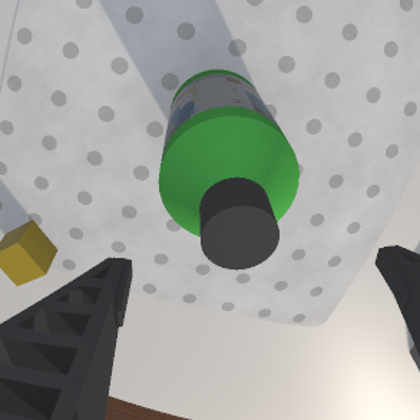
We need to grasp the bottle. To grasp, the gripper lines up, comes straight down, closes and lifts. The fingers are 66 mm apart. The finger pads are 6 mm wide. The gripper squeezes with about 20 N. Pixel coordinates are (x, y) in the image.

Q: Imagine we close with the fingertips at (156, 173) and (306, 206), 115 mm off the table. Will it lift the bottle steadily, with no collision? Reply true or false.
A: true
